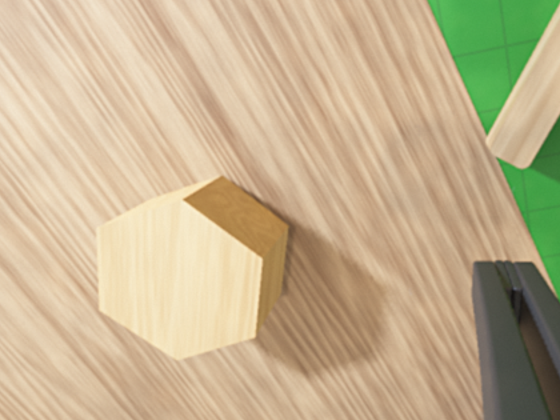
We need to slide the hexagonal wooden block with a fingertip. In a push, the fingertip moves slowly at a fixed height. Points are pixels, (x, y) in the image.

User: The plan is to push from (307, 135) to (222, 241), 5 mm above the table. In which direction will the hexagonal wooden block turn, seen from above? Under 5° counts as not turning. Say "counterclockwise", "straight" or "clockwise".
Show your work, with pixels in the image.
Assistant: In the image, it goes mostly down.
The center of mass is at (200, 265). Projected to the push's height, it's at (214, 251).
The push's line passes through the center of mass.
Pushing down, through the center of mass, slides it with almost no turn.
Answer: straight
